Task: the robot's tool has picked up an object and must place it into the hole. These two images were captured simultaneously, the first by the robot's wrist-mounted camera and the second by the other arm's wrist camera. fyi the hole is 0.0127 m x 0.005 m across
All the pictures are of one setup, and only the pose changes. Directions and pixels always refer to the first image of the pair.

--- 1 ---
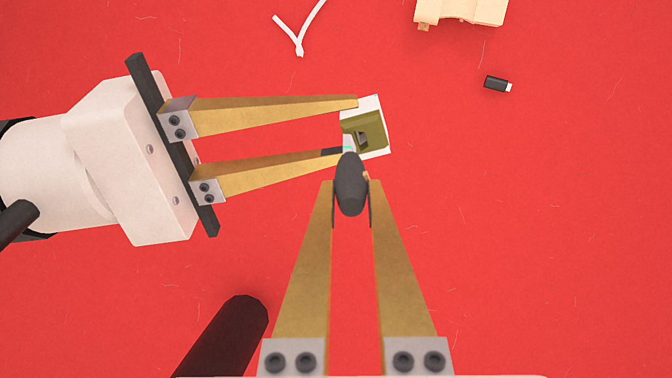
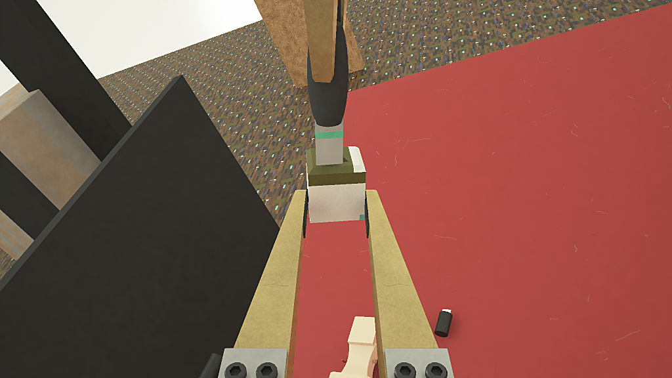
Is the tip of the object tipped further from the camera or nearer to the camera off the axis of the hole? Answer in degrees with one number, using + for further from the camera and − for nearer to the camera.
0

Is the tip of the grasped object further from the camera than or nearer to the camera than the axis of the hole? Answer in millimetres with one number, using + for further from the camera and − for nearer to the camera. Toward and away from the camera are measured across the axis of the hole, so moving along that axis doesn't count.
-1.0

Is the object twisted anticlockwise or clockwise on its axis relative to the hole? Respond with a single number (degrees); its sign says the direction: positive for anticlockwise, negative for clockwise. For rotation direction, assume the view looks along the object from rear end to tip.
2

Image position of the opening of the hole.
(361, 141)

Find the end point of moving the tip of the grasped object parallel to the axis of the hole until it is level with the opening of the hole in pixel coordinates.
(349, 139)

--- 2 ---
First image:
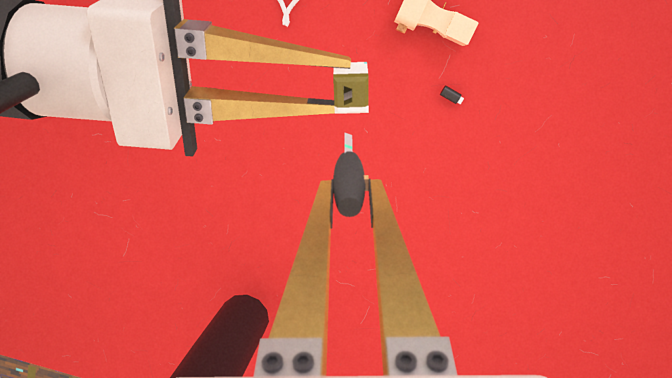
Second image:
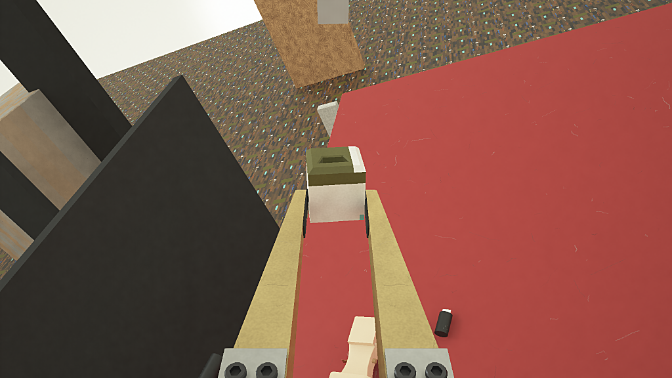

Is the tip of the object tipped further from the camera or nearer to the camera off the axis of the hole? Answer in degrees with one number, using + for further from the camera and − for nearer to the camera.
0

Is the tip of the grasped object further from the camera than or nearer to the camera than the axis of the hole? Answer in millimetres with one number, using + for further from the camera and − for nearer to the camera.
0.0

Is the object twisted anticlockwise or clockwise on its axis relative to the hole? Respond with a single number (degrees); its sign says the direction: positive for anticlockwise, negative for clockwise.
0

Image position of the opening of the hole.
(347, 96)

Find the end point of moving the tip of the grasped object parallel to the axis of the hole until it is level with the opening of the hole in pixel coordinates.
(347, 96)

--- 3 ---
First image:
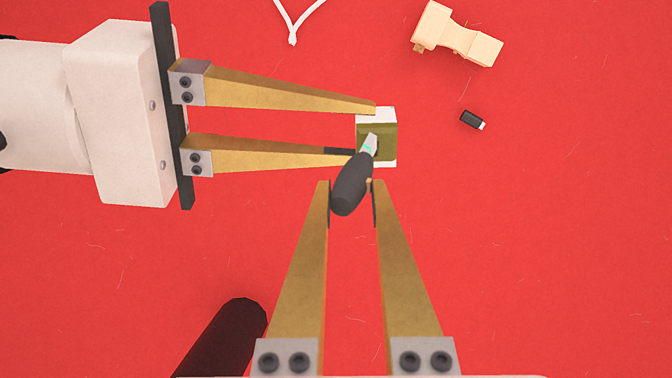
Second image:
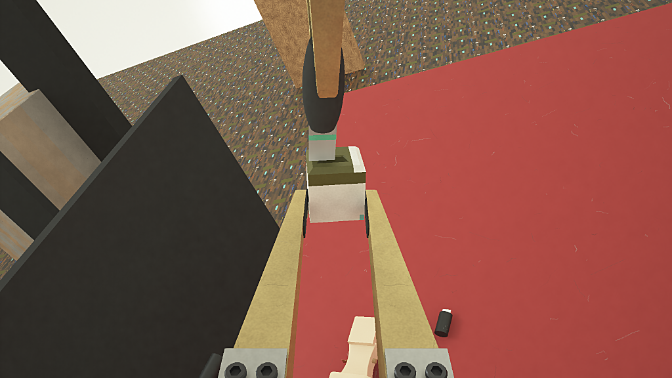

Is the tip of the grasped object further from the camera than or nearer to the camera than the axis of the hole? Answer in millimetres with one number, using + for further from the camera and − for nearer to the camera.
-4.9

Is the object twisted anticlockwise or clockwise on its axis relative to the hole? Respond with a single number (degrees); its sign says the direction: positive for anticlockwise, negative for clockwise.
0

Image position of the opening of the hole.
(372, 149)

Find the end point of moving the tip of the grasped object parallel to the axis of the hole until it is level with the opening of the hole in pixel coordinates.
(373, 140)

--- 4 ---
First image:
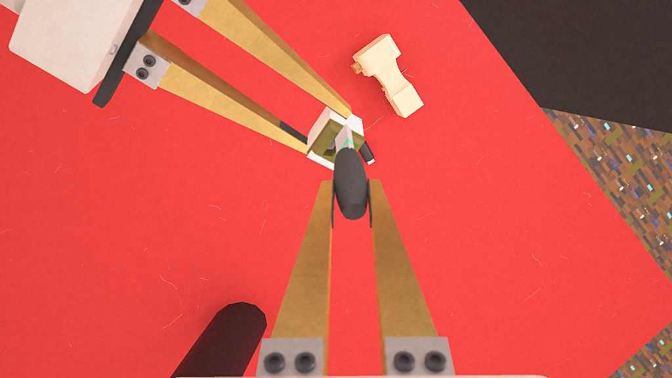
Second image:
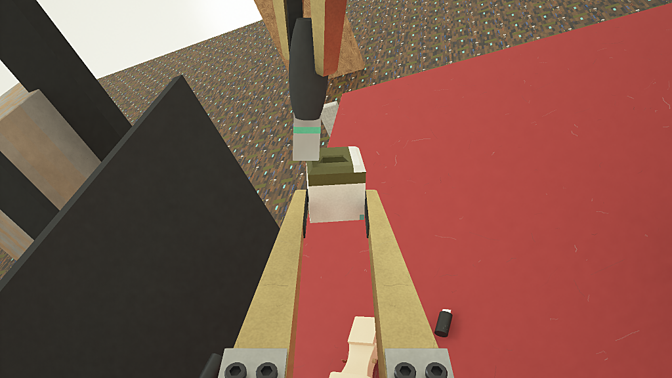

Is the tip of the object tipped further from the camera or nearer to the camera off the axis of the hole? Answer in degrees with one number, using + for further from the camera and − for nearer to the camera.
-7

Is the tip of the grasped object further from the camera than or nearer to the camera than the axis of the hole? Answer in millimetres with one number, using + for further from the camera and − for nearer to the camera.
-10.2

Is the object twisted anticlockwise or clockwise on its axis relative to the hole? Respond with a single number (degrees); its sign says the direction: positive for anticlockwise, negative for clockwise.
3

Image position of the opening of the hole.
(332, 148)

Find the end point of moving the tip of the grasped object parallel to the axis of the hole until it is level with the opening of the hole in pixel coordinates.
(343, 131)

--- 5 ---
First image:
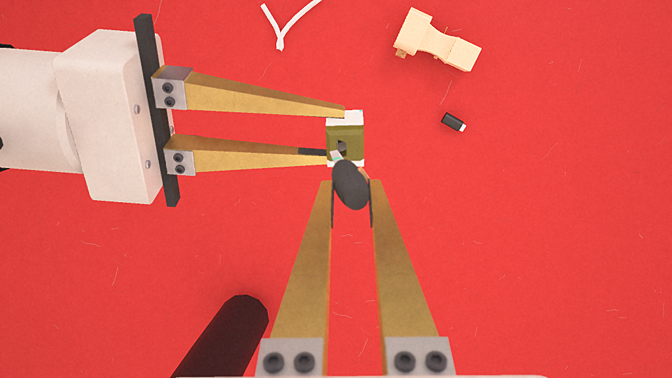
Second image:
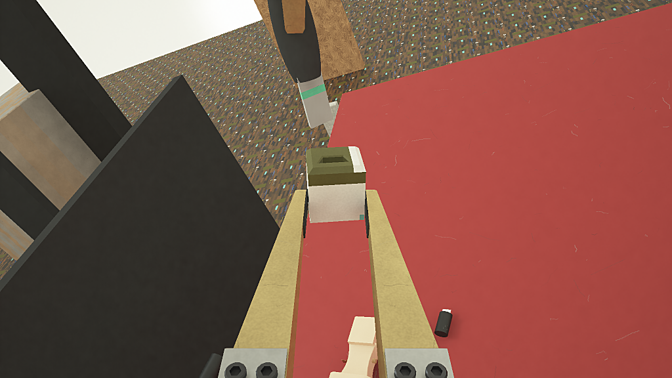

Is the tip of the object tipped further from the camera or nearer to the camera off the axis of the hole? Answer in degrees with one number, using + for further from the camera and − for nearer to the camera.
13

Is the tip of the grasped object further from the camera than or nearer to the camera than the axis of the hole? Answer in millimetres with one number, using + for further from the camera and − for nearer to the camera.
-5.4

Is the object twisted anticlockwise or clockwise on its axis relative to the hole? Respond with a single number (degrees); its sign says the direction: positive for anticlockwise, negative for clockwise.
31

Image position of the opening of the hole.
(341, 149)

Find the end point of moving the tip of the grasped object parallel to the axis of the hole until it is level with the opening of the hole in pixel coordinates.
(338, 141)
